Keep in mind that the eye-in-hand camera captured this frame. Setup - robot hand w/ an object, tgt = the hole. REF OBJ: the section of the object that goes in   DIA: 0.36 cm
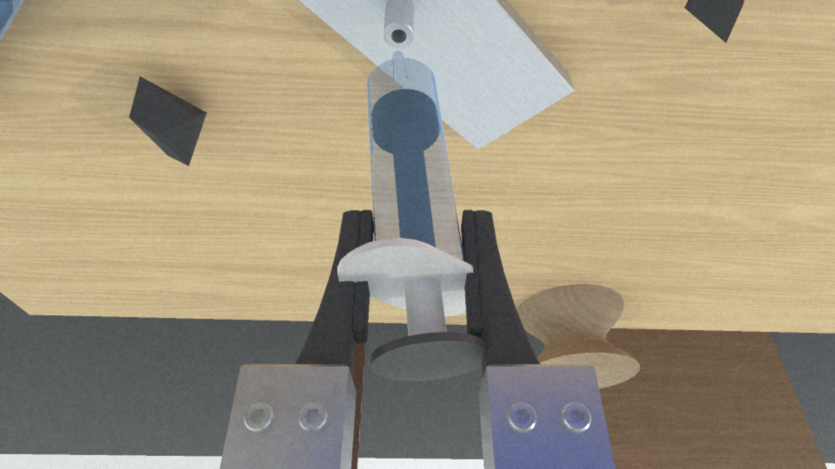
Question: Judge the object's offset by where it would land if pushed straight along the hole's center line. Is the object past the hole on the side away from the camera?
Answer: Yes
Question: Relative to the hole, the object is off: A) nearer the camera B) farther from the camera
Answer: B
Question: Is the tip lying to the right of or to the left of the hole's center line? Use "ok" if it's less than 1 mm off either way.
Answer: ok
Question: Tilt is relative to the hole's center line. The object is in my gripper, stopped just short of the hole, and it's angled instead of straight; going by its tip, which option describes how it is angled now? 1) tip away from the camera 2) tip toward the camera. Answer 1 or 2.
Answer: 2
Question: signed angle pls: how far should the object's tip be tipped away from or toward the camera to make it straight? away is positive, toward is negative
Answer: +2°
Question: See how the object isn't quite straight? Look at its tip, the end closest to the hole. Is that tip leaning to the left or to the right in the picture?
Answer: Left
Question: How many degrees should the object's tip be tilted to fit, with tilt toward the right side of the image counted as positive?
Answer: 5°
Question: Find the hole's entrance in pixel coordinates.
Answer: (398, 36)
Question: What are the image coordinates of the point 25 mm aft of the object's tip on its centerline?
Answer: (405, 124)
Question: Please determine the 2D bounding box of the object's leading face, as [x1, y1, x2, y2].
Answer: [392, 50, 403, 59]
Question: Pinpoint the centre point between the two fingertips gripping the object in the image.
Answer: (417, 217)
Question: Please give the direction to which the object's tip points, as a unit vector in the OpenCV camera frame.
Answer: [-0.09, -0.84, 0.53]
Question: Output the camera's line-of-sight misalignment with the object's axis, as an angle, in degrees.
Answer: 38
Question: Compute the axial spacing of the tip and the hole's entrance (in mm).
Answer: 6.1
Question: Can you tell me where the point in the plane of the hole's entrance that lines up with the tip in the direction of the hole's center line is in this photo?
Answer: (398, 41)
